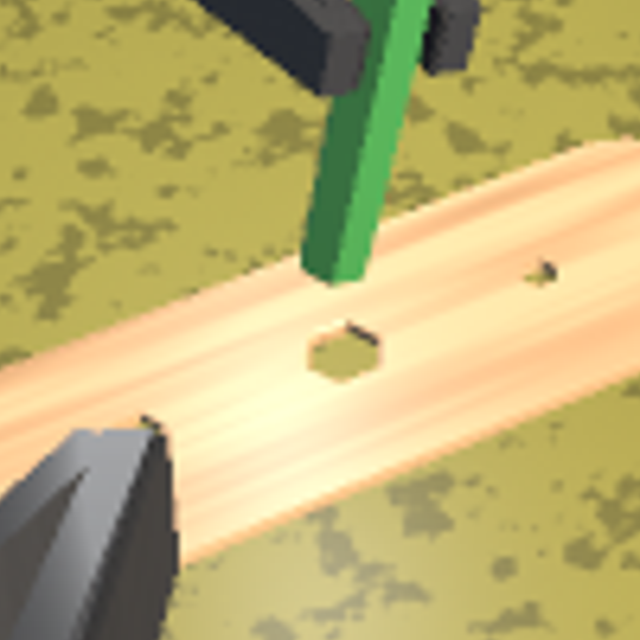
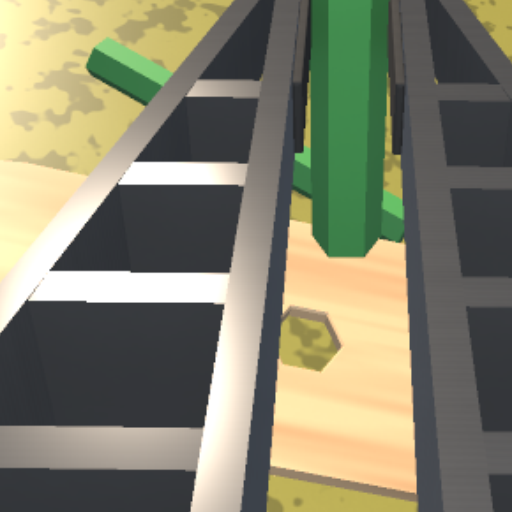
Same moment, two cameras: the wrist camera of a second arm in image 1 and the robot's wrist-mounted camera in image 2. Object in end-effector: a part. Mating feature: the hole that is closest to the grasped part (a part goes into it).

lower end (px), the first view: [332, 262]
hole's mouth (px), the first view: [343, 351]
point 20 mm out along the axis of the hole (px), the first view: [328, 237]
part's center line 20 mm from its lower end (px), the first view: [361, 134]
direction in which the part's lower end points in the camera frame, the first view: [-0.23, 0.61, 0.76]
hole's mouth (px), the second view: [306, 338]
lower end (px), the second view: [346, 236]
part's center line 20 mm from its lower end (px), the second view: [348, 113]
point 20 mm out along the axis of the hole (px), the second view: [339, 248]
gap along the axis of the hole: 18.9 mm
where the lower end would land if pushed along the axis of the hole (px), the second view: [315, 320]
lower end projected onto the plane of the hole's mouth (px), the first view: [346, 369]

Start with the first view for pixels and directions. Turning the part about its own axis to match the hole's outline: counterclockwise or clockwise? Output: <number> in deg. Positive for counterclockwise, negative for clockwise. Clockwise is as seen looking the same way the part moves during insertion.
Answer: -3

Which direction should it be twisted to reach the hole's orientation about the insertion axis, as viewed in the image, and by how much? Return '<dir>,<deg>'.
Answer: clockwise,3

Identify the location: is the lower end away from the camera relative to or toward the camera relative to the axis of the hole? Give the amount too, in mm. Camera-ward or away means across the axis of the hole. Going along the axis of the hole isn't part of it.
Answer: 3.2 mm toward

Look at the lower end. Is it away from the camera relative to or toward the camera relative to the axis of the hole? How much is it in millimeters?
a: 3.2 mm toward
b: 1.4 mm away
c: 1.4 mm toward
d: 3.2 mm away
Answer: a

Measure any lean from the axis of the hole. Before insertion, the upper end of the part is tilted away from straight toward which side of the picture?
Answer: Right
